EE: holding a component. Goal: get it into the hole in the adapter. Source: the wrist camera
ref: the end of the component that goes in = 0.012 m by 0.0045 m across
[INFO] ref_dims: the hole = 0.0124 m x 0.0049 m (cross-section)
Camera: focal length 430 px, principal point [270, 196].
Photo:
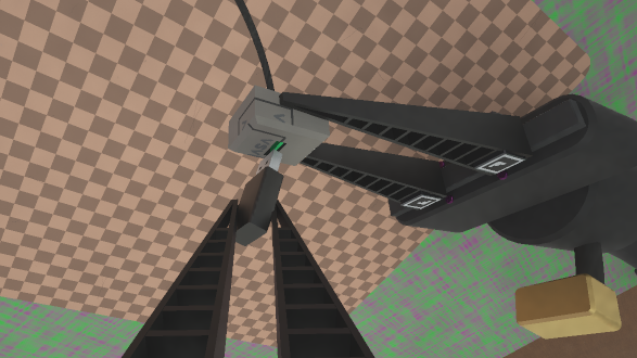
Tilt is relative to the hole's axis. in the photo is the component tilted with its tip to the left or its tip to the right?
right

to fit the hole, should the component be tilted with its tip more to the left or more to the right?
left

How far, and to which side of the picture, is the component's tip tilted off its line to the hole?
14.3° to the right

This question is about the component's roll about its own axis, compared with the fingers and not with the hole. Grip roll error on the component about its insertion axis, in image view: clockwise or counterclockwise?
clockwise

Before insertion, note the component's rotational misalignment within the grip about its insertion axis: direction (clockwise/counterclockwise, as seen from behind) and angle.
Clockwise, 31.3°

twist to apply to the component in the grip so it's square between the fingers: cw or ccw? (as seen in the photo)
ccw

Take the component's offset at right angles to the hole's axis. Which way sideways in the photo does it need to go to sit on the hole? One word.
right

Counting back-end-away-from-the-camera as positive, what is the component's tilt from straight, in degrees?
-11.0 degrees

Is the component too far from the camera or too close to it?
Too far from the camera, by 4.4 mm.

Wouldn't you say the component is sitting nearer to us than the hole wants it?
No
